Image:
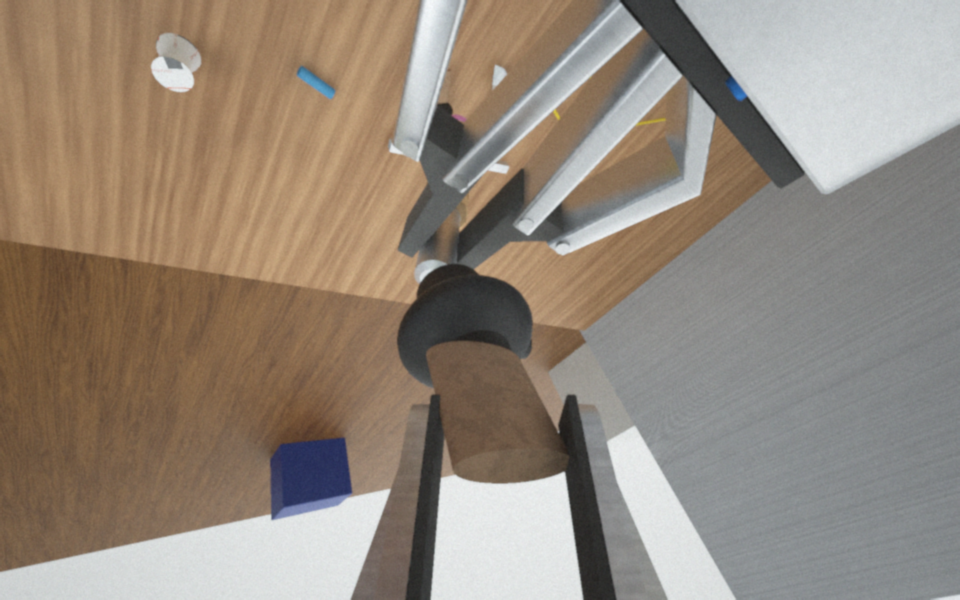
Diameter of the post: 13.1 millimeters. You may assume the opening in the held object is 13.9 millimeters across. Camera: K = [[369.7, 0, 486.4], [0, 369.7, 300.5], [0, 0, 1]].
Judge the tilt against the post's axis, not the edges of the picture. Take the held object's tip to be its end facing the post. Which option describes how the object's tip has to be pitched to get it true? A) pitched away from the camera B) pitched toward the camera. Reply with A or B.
B
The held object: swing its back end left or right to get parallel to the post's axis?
left
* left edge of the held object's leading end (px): (416, 293)
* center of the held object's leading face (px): (450, 293)
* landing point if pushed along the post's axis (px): (453, 262)
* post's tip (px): (434, 280)
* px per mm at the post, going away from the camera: 2.3
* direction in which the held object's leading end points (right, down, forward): [-0.28, -0.55, 0.79]
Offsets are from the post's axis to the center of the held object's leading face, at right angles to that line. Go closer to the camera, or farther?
Farther.
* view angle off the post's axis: 43°
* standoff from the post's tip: 14 mm
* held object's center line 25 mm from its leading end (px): (473, 352)
